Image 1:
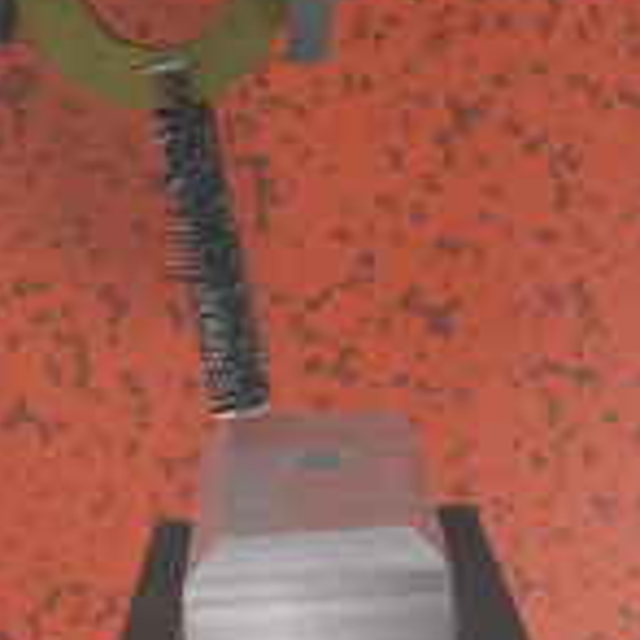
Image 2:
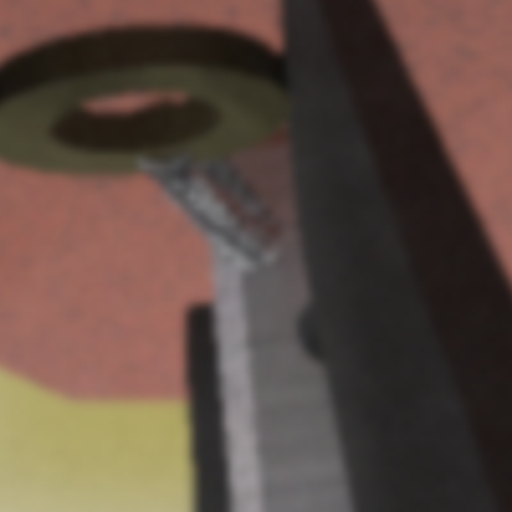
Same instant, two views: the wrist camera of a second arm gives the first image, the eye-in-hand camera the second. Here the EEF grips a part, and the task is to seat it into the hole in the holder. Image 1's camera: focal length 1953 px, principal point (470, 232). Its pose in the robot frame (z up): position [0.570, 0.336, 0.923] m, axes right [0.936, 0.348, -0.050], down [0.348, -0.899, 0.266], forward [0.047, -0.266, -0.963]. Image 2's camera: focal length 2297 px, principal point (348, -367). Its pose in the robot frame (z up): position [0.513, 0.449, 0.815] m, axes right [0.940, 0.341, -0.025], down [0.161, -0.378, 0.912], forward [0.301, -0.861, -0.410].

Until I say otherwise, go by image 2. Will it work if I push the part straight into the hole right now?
No. Swing the part's back end 8.1 deg to the right, pivoting on its tip. Move the part 4 mm to the right and 8 mm nearer to the camera. Then guide it straight in.
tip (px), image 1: (243, 409)
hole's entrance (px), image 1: (319, 459)
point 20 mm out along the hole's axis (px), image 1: (305, 184)
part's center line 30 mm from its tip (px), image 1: (162, 14)
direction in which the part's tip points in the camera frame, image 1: [0.18, 0.97, 0.17]
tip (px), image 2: (250, 237)
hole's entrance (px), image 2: (333, 327)
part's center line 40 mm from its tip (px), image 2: (104, 66)
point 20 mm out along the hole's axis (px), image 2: (318, 251)
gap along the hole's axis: 2 mm
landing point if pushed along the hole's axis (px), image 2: (252, 247)
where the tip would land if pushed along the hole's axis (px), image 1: (244, 440)
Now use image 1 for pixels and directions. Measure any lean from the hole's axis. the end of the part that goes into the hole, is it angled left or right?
right
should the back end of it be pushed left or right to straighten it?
right
